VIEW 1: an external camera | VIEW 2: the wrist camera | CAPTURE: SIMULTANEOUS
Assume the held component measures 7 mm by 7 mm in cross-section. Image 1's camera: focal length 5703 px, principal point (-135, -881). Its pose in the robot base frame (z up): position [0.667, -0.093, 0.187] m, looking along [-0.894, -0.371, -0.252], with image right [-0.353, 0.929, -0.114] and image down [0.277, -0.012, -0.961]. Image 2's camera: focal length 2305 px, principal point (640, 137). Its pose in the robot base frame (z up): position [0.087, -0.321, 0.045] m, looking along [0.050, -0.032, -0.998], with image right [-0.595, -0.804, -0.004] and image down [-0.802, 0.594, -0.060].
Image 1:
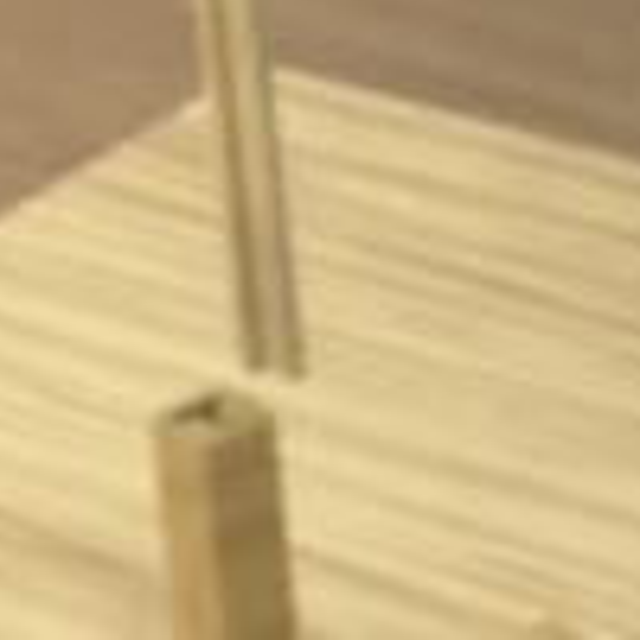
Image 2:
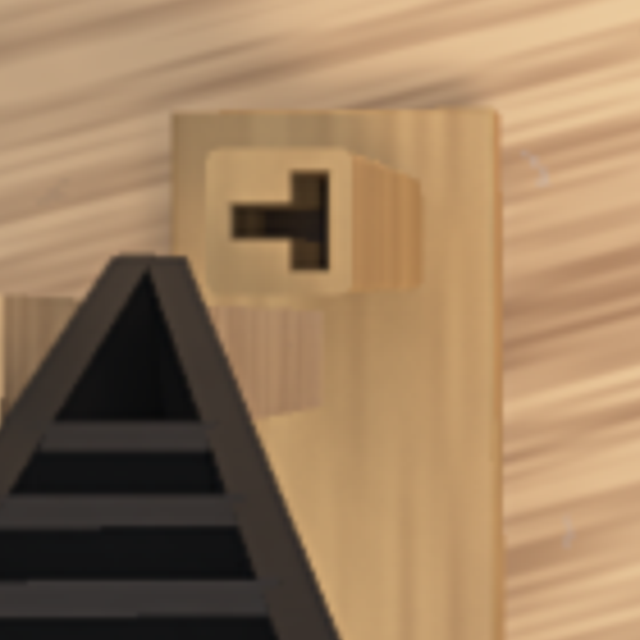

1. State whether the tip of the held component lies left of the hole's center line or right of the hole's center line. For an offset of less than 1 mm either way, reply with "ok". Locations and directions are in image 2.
ok
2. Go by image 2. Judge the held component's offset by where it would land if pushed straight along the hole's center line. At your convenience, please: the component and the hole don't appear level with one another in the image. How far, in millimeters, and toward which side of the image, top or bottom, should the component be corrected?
Toward the top, 10.2 mm
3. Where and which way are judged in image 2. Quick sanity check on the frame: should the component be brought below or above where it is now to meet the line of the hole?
Above
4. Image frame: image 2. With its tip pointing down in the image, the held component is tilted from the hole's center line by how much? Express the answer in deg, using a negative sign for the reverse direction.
1.4
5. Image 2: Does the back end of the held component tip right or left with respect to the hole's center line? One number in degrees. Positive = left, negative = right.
1.2
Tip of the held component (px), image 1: (281, 369)
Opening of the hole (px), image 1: (212, 414)
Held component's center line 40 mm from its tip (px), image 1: (245, 61)
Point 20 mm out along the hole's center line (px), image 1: (195, 258)
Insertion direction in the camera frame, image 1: [0.11, 0.96, 0.25]
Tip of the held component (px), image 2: (275, 359)
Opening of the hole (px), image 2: (279, 221)
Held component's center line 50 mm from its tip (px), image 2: (101, 371)
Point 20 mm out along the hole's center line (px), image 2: (231, 214)
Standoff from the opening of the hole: 1.9 mm
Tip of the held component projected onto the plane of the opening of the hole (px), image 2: (279, 358)
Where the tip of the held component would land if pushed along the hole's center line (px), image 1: (282, 384)
